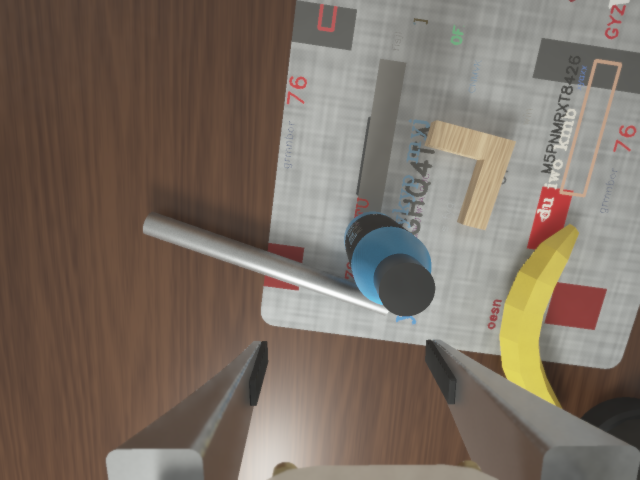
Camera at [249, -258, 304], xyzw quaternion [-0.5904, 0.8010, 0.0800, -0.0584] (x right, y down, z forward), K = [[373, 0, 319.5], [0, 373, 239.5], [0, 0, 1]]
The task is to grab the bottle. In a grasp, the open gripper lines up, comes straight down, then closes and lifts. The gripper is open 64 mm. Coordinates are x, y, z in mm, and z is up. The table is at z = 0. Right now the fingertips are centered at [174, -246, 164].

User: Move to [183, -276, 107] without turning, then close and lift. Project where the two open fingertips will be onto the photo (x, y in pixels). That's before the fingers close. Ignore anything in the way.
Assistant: [329, 271] and [446, 270]

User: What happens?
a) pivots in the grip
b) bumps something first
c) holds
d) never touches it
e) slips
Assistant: c
